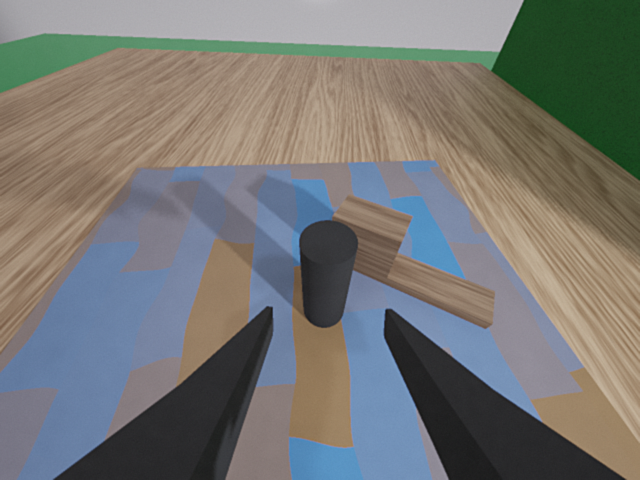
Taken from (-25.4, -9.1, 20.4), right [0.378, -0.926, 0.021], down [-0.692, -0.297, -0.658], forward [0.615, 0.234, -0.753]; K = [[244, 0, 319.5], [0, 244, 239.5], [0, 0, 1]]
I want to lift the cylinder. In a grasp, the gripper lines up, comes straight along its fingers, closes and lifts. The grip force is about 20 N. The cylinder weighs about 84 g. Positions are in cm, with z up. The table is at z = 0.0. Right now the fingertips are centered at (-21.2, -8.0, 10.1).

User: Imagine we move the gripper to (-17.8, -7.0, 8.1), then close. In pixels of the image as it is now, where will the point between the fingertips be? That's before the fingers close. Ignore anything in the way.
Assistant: (333, 276)

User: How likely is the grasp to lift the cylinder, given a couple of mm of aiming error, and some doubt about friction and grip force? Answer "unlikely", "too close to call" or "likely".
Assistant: unlikely
